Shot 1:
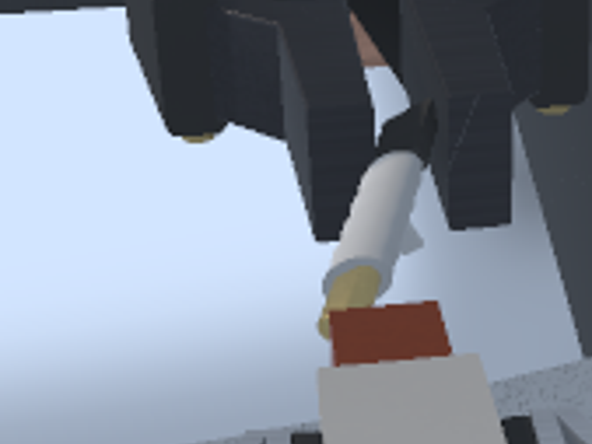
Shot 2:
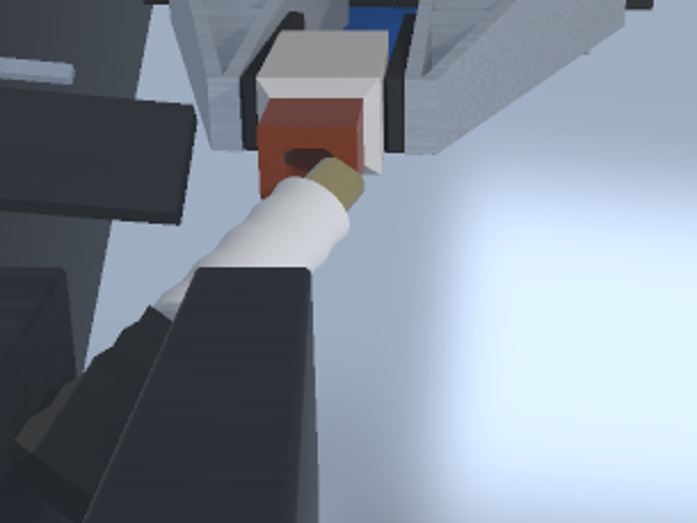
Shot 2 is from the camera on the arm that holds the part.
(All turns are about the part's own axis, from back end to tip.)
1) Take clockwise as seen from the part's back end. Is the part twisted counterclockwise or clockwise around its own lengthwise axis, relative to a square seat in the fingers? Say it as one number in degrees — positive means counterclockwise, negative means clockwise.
-31
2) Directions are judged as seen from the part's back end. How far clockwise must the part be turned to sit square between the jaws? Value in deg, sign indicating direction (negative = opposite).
-31
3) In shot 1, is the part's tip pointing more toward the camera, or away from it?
toward
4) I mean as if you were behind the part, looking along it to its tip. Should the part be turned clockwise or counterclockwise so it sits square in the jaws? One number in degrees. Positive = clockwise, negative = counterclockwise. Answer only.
-31
